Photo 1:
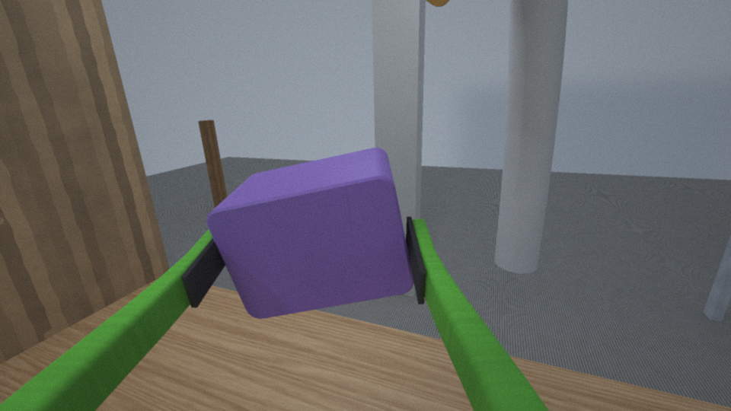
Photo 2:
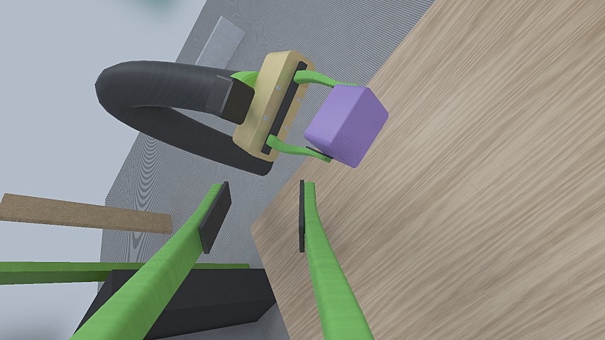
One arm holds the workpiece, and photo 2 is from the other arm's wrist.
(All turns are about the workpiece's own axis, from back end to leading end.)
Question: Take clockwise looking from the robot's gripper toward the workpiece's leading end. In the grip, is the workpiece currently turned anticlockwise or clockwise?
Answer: Anticlockwise

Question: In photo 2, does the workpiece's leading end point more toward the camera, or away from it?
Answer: Toward
